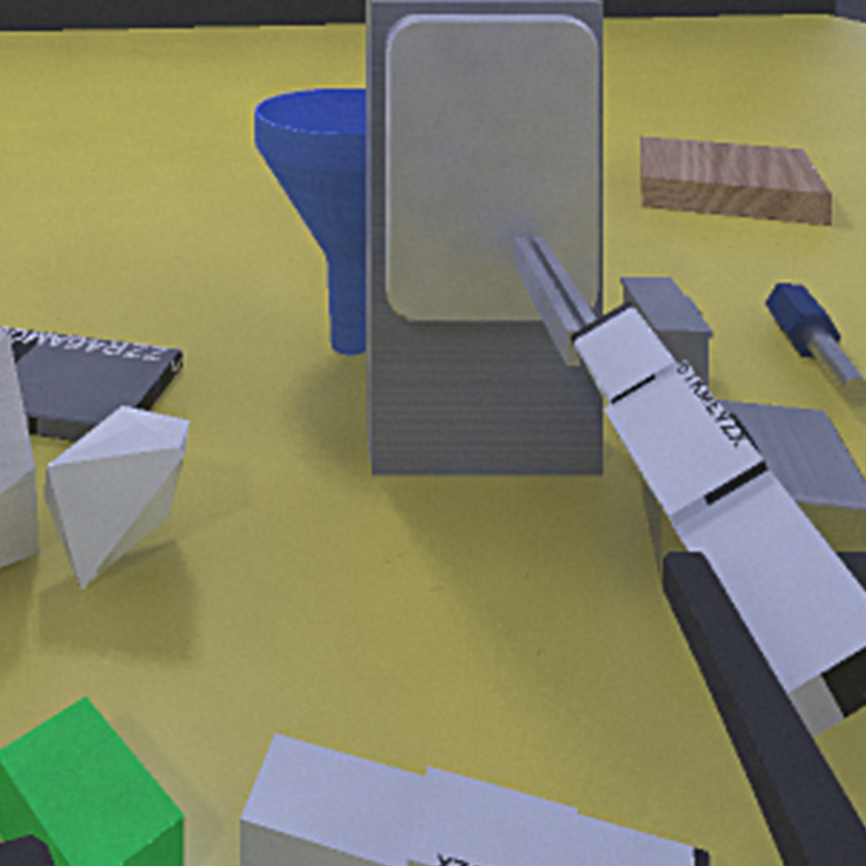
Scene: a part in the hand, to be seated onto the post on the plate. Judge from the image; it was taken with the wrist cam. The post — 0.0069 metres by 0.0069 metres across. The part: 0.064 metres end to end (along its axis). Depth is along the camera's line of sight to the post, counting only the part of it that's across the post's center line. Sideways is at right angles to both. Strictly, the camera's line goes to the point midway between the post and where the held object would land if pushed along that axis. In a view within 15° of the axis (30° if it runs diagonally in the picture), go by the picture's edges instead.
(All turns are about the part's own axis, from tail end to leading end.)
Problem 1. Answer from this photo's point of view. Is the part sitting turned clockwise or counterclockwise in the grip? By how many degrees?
counterclockwise, 29°
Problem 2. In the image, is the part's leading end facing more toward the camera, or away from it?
away
